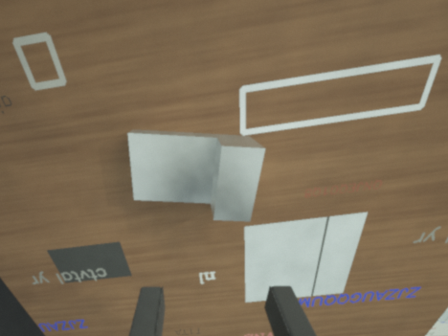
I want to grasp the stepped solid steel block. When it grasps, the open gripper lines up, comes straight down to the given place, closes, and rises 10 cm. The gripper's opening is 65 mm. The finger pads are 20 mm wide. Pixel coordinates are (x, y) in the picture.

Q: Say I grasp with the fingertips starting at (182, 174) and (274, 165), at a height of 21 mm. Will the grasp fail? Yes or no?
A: No
